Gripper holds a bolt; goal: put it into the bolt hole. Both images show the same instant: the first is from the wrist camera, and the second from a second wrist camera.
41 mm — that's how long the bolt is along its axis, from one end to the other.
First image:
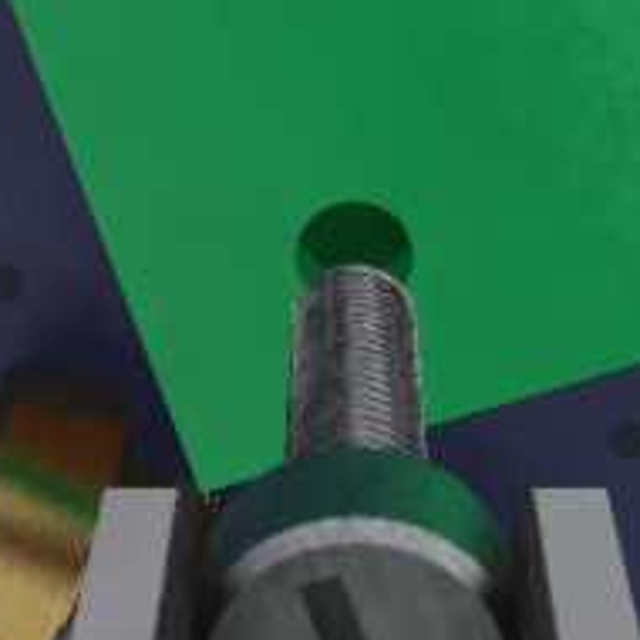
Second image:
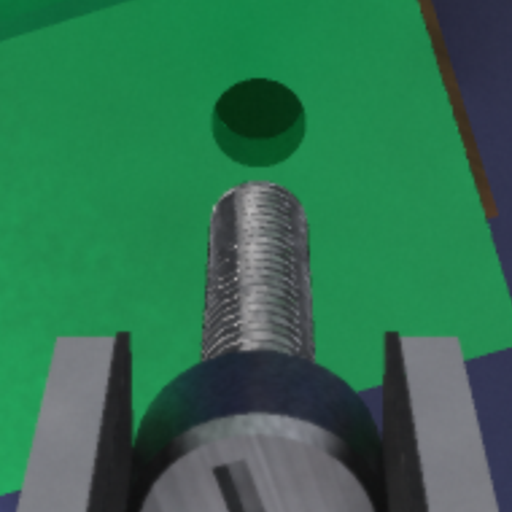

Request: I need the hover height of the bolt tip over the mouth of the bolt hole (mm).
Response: 16 mm

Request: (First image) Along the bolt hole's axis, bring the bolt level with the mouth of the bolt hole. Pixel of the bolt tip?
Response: [354, 226]

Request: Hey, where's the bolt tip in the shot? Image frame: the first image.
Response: [354, 319]

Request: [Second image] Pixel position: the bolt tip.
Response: [258, 223]

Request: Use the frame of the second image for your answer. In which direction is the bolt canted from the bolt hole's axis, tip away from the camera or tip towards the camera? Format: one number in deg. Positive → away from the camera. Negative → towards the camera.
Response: -1

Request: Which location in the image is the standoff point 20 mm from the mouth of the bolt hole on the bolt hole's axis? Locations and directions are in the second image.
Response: [258, 217]

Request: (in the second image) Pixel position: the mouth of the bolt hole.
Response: [258, 123]

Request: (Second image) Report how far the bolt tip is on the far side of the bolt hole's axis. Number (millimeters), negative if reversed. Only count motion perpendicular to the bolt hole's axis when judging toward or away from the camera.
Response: 2

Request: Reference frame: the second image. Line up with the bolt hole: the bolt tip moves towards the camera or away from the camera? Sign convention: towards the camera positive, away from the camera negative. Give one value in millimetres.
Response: 2

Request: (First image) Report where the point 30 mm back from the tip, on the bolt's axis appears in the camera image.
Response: [355, 554]

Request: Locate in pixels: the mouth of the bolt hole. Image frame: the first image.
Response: [354, 256]

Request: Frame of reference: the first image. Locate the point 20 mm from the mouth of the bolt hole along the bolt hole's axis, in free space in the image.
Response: [354, 378]

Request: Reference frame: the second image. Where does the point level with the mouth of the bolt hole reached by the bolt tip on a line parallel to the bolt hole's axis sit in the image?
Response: [258, 147]
